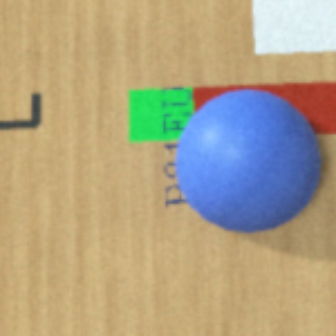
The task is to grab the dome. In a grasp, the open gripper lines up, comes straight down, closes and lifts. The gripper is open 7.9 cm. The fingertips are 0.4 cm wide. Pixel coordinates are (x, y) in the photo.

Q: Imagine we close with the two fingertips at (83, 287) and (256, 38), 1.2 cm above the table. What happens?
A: A finger catches its edge, and pushes it aside.
